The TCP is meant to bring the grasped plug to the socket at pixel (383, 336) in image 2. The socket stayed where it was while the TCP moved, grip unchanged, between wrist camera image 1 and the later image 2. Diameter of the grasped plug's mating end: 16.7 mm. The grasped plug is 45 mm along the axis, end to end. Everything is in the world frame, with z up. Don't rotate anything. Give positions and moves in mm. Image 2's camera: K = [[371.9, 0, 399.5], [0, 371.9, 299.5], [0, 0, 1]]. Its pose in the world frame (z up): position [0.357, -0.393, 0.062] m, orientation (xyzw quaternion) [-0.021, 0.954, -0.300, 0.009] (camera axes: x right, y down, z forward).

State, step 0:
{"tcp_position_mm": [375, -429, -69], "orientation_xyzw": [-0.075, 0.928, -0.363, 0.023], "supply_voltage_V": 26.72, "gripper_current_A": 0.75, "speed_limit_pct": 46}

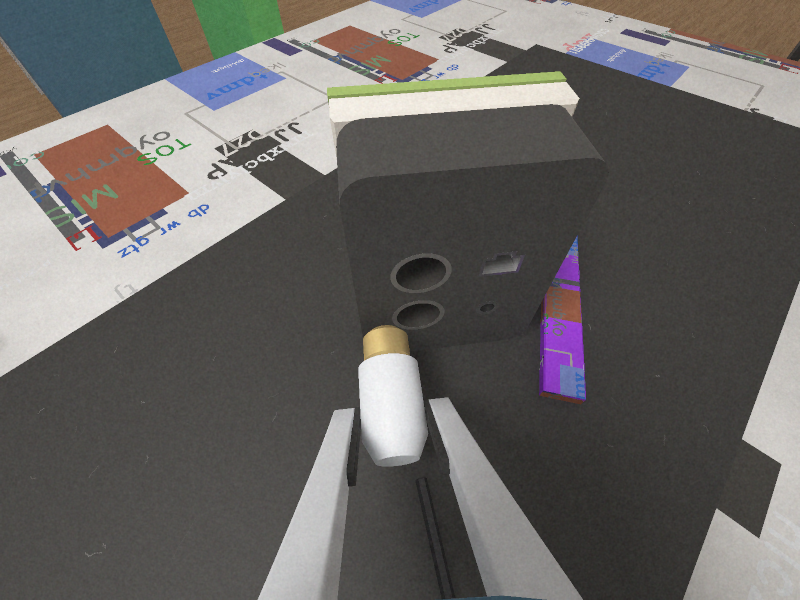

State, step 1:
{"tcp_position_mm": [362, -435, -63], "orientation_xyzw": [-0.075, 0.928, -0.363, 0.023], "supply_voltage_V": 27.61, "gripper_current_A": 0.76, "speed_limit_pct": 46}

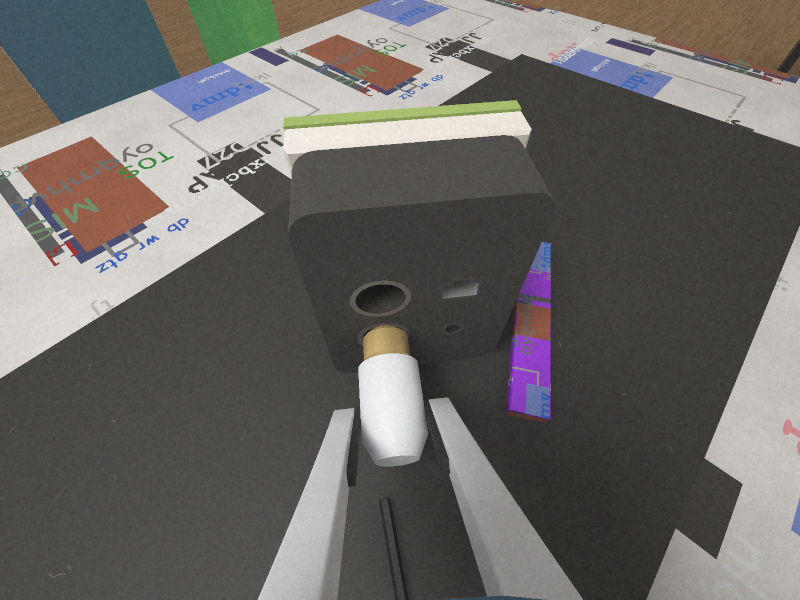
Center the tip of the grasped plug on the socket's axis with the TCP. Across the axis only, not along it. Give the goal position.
[362, -435, -69]
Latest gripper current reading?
0.76 A
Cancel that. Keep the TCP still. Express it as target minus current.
[0, 0, 0]
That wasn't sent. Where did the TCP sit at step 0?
[375, -429, -69]
